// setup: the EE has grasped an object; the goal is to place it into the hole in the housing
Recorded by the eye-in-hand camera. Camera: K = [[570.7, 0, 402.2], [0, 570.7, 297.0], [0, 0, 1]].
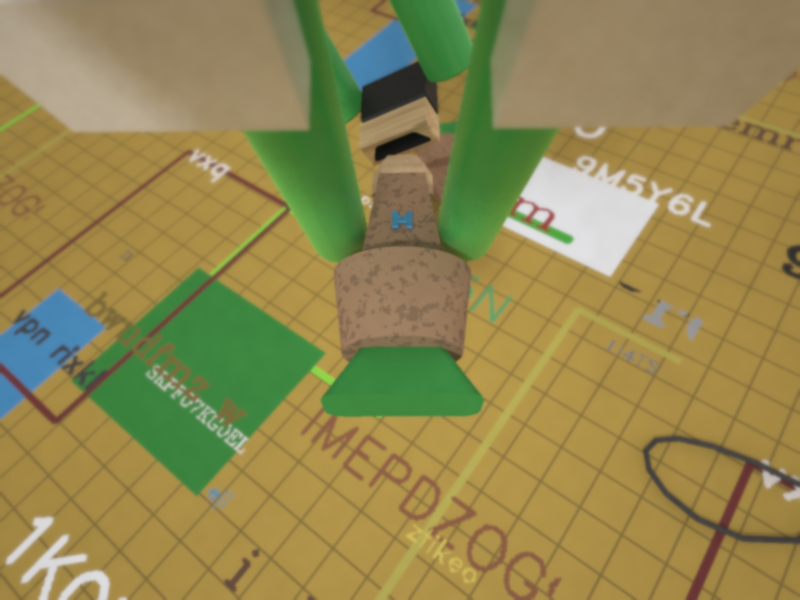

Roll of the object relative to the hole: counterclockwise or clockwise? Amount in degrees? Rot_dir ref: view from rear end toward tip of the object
clockwise, 28°
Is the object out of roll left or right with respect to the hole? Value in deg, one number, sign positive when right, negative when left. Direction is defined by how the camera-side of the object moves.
28
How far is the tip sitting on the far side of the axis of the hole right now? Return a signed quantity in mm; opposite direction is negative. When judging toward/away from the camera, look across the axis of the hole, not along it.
2
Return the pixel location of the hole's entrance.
[399, 145]
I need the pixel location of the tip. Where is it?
[402, 159]
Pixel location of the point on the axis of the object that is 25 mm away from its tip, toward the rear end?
[402, 242]
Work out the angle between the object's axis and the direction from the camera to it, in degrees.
46°
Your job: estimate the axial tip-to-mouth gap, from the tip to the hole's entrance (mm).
3 mm
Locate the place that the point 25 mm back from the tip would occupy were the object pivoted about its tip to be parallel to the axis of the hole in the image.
[402, 242]
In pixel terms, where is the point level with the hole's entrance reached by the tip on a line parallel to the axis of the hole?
[402, 151]
